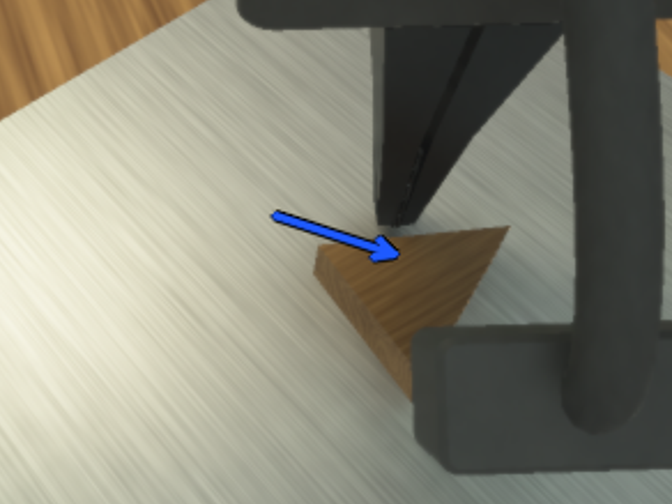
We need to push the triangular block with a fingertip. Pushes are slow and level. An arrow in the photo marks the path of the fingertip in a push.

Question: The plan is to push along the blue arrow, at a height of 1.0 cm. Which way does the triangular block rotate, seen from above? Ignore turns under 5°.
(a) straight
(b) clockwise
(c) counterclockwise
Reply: a
